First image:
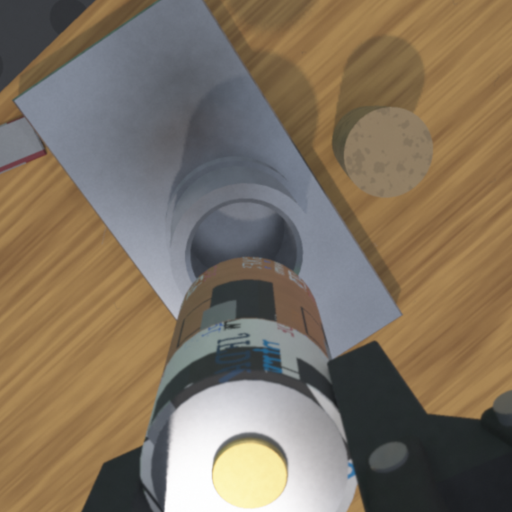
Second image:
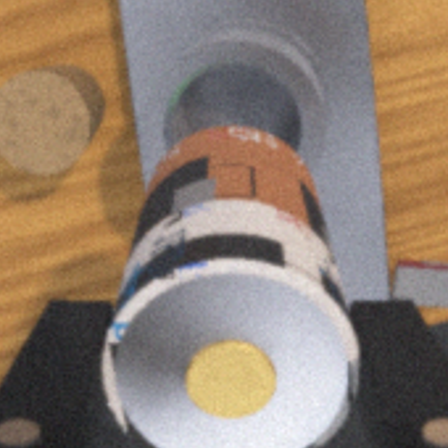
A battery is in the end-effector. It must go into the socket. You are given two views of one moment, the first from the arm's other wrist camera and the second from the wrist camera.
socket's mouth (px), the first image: [244, 256]
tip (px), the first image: [249, 324]
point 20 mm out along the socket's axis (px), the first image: [250, 276]
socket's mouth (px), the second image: [235, 131]
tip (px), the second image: [231, 208]
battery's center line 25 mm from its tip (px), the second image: [231, 262]
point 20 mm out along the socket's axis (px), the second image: [229, 149]
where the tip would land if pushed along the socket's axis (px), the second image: [248, 141]
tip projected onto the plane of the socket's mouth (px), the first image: [231, 253]

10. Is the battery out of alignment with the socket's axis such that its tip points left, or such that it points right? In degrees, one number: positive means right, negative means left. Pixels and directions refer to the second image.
-4.4

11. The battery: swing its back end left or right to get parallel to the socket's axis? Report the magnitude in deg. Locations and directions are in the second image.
4.4° left

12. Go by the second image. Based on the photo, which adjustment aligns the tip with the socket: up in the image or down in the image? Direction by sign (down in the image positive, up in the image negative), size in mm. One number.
-3

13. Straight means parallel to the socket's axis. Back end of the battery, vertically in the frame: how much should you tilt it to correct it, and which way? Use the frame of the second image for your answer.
3.6°, up

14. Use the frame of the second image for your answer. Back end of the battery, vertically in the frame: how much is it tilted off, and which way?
3.6°, down
